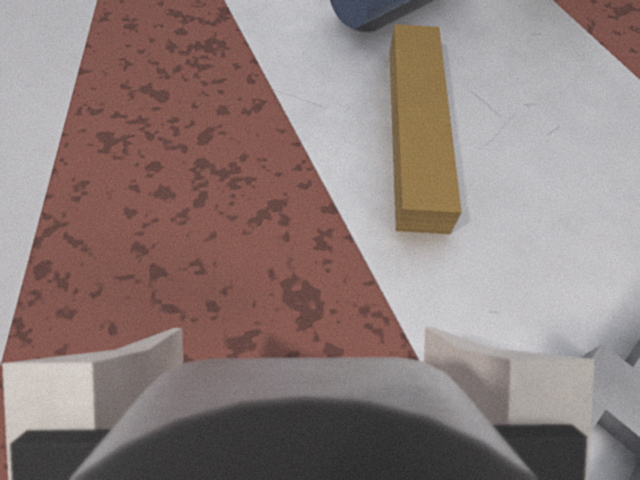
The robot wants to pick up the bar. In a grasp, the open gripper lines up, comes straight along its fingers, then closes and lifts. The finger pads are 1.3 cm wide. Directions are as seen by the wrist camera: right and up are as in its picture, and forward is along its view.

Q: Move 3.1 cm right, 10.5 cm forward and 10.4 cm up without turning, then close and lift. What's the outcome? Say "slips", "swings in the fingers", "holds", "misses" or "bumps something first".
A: bumps something first

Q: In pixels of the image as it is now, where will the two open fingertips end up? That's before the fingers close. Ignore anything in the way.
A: (295, 113) and (438, 114)
